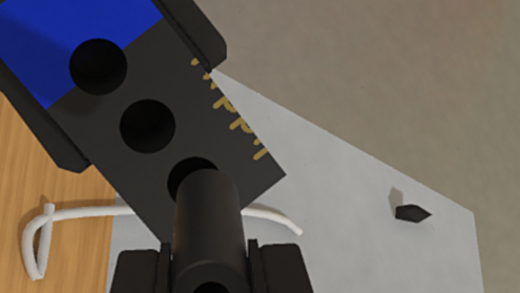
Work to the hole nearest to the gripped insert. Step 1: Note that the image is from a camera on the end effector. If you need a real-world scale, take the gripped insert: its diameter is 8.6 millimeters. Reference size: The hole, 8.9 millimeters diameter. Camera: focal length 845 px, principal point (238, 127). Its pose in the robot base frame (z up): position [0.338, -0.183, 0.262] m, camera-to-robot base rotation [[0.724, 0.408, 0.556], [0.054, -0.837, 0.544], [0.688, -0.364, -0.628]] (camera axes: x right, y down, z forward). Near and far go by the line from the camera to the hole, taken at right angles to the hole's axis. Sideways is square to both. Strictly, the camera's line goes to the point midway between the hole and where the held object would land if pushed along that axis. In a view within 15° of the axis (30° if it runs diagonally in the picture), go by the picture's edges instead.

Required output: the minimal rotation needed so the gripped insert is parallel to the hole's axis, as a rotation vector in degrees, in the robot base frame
[-5, 5, 3]
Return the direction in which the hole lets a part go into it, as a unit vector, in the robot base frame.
[0.31, 0.70, -0.64]
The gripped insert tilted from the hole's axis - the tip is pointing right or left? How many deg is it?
right, 7°
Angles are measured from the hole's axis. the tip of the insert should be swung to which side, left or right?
left
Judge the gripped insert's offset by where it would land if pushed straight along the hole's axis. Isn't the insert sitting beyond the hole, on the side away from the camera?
No
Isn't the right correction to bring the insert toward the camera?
No
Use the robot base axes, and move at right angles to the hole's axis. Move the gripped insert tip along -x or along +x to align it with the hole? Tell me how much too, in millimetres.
+x, 2.9 mm
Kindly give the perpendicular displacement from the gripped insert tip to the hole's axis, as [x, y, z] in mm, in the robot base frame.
[2.9, -2.7, -1.5]
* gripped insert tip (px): (207, 198)
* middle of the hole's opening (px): (194, 183)
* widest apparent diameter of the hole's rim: 55 px
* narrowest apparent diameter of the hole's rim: 52 px
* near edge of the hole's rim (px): (183, 159)
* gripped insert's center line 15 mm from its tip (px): (208, 239)
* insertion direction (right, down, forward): [-0.18, -0.23, 0.96]
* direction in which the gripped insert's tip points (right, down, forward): [-0.05, -0.24, 0.97]
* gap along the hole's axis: 20.8 mm
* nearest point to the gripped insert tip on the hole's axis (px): (214, 226)
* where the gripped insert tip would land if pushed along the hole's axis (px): (188, 159)
